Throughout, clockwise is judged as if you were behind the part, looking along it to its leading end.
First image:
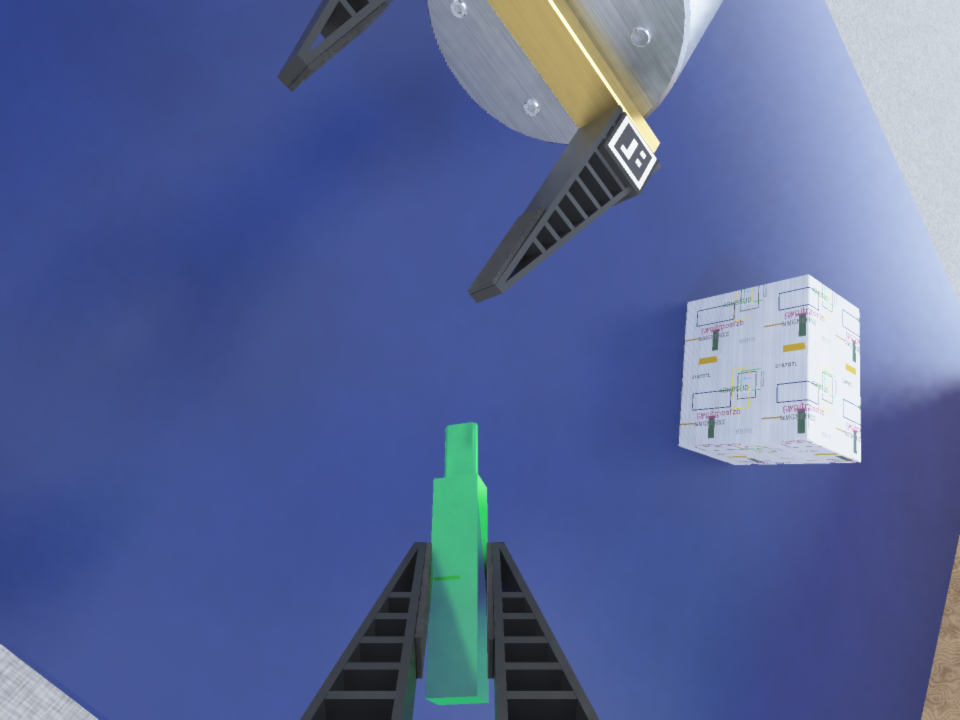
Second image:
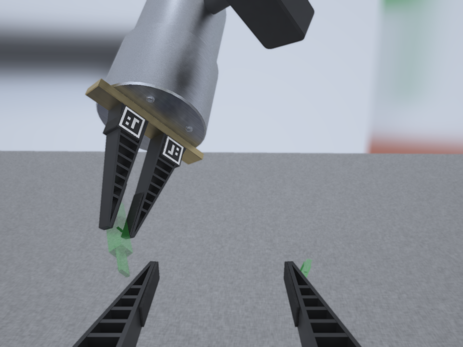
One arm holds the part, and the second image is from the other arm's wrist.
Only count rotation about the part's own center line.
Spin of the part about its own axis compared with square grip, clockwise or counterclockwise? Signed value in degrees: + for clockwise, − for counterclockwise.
-16
